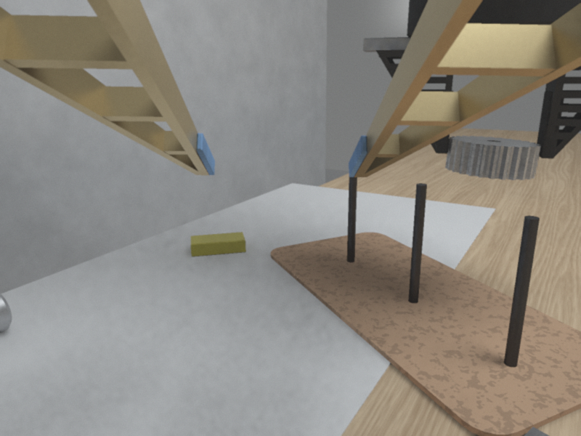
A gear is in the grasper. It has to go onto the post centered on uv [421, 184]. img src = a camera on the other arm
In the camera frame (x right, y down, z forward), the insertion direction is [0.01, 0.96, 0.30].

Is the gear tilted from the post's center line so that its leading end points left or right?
Left
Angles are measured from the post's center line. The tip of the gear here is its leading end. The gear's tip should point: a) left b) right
b
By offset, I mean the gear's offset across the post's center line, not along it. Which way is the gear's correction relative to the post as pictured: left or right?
Left
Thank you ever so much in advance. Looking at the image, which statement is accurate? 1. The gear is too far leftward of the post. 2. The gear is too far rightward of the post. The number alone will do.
2
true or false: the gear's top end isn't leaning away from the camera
false
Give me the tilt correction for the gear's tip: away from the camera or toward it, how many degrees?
Away from the camera, 2°
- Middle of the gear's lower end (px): (488, 171)
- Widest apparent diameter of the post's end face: 11 px
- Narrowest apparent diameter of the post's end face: 2 px
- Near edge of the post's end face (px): (421, 185)
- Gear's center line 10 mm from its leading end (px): (492, 150)
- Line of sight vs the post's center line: 77°
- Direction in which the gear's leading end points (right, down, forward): [-0.05, 0.96, 0.29]
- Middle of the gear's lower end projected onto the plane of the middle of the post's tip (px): (486, 188)
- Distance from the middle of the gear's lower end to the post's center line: 29.9 mm
